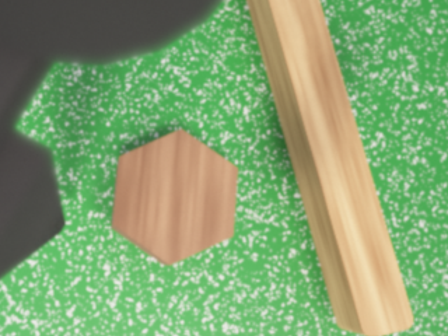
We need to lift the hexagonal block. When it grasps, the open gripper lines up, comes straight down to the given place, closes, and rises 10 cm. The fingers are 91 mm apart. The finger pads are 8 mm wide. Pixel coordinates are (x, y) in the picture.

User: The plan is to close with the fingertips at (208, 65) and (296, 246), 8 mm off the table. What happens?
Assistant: The fingers miss it, and close on air.
